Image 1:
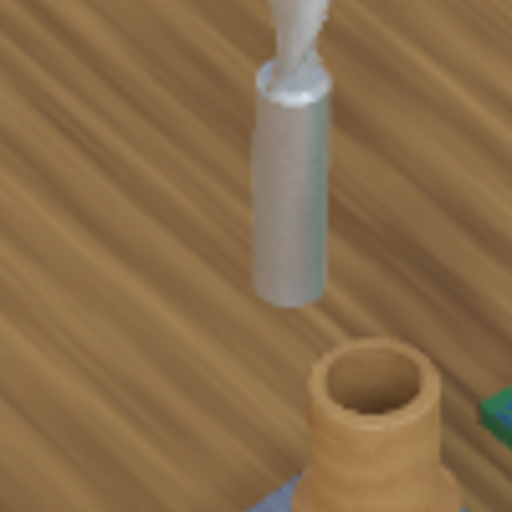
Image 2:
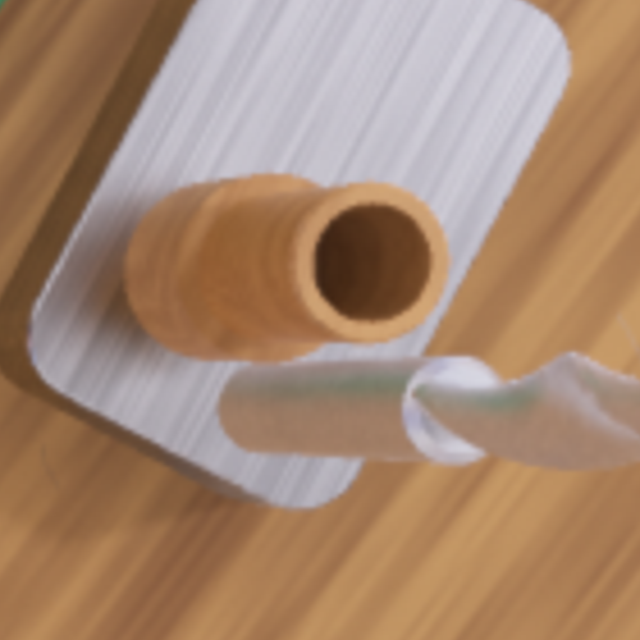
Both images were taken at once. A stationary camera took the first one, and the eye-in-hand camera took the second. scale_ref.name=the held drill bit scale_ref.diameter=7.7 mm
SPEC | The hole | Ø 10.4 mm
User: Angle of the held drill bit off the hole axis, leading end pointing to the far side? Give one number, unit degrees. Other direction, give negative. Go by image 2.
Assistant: +0.1

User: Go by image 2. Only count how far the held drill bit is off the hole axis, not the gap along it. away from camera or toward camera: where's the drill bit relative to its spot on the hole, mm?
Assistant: toward camera, 10.0 mm

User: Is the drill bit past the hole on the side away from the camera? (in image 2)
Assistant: No

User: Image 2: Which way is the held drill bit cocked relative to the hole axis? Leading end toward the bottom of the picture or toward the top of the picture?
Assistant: down

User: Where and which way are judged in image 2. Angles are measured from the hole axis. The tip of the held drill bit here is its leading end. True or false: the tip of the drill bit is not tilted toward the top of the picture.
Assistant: True

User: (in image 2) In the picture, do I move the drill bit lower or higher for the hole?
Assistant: Move it higher in the picture.
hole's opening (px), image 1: [373, 380]
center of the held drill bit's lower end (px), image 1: [290, 288]
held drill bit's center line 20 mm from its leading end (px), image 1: [292, 146]
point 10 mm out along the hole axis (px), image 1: [372, 310]
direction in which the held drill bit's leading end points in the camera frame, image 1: [-0.09, 0.71, 0.70]
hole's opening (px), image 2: [371, 262]
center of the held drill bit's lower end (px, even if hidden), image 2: [258, 408]
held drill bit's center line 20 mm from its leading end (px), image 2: [386, 409]
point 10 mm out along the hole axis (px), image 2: [438, 259]
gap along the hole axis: 1.1 mm
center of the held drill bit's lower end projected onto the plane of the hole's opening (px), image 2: [251, 407]
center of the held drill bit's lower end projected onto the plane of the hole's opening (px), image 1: [290, 295]
